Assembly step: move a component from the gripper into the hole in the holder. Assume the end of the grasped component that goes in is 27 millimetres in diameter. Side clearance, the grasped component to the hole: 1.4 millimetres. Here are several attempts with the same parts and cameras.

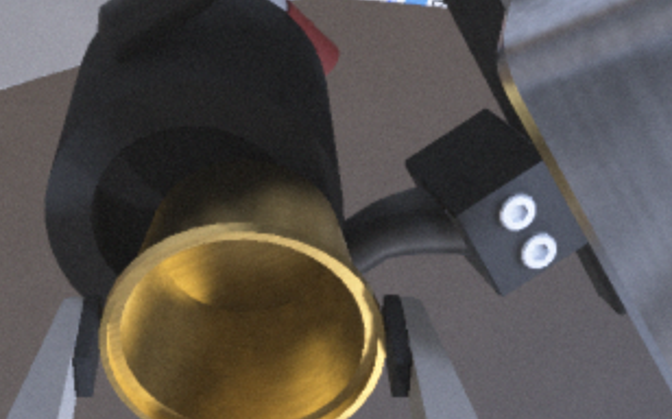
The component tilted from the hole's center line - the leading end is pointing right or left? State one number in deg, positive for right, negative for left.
+1

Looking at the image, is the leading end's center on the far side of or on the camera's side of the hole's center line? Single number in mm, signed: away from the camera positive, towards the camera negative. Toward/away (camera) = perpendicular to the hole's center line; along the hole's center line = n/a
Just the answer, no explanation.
+2.0

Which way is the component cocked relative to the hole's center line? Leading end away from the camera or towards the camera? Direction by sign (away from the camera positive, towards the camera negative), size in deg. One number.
-5

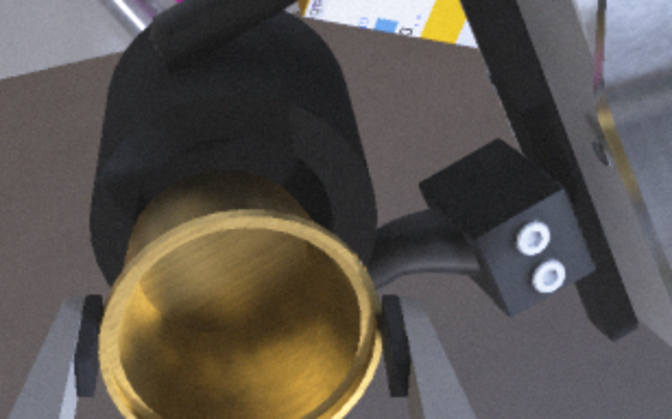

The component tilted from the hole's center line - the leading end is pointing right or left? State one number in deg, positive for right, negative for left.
-6

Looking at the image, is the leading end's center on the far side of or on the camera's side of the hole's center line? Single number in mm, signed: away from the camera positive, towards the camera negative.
+0.1

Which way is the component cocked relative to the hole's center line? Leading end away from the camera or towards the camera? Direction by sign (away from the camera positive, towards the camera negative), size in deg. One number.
+2

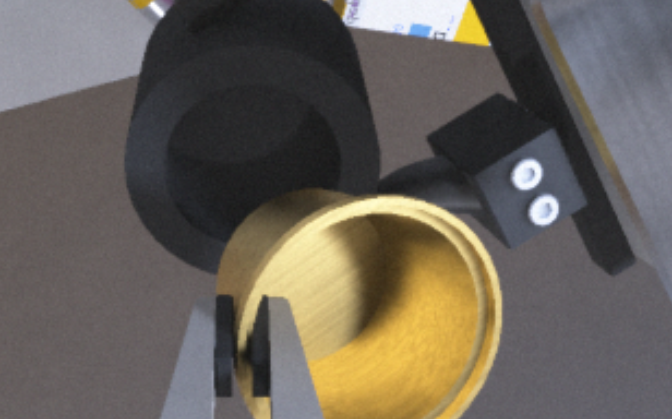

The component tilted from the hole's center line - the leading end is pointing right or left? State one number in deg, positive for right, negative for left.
-19

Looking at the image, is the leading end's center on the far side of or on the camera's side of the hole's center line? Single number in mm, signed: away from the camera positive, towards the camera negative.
+2.3

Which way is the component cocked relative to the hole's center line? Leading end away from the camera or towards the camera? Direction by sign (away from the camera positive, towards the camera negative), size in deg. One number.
+10

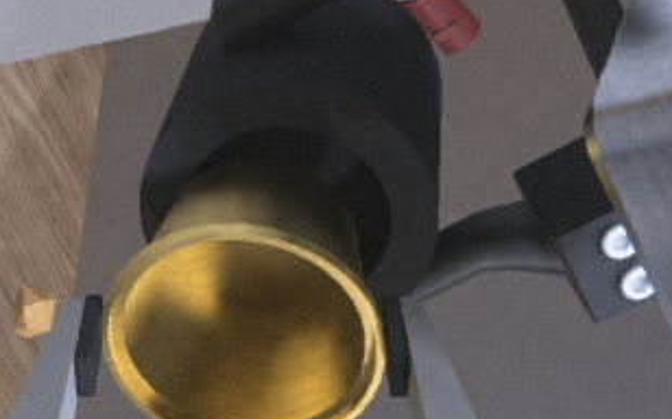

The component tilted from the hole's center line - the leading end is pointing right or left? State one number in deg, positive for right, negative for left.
-2

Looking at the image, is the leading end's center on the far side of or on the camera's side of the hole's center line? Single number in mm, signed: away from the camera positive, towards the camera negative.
+3.0

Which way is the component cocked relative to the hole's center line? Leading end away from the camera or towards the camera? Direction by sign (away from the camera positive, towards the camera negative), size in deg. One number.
-3

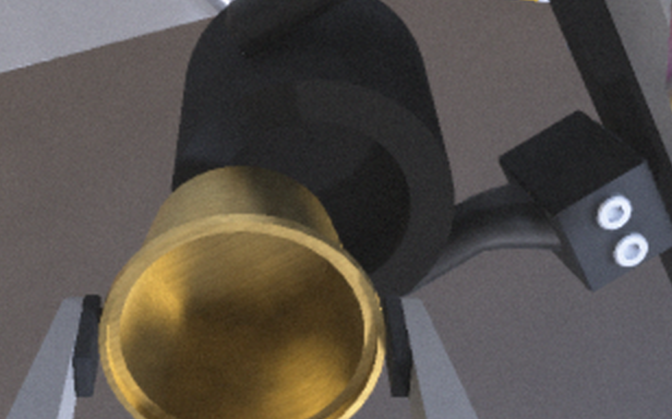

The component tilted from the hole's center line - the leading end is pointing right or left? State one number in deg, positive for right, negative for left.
-1

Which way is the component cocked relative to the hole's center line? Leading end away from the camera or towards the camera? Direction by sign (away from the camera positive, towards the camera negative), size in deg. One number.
+1

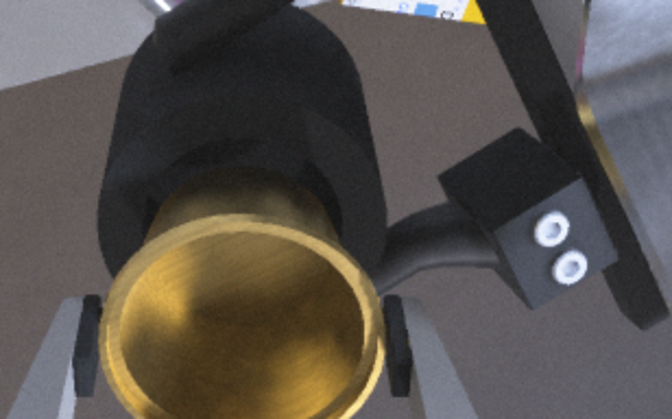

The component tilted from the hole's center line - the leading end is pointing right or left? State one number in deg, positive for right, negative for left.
0

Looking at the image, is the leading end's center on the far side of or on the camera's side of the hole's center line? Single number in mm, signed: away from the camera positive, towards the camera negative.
0.0

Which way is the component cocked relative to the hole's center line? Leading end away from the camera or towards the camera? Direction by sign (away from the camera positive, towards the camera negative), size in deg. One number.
0

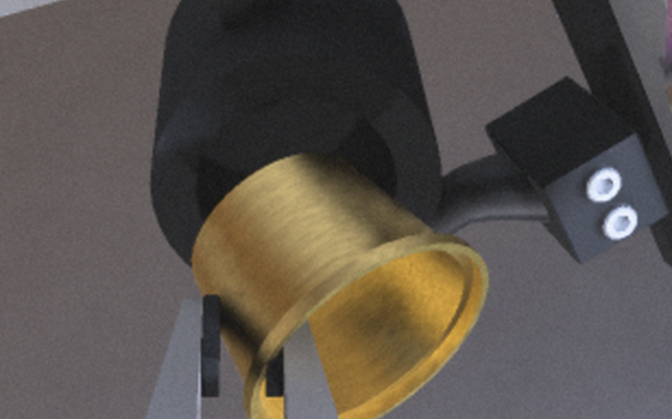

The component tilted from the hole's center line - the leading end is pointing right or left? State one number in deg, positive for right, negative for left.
-29

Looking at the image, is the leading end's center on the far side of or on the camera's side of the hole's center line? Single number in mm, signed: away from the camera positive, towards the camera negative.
-0.7

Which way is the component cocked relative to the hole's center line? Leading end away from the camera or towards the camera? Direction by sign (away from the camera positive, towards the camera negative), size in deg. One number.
-16

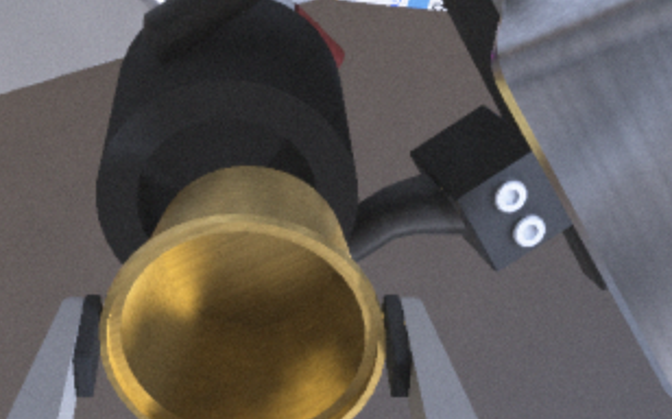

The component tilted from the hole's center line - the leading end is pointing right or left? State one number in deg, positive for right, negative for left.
+3

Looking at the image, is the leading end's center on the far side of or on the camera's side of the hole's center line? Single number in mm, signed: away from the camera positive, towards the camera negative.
-6.1

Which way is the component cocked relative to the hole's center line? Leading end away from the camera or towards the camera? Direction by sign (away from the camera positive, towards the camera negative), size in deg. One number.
0
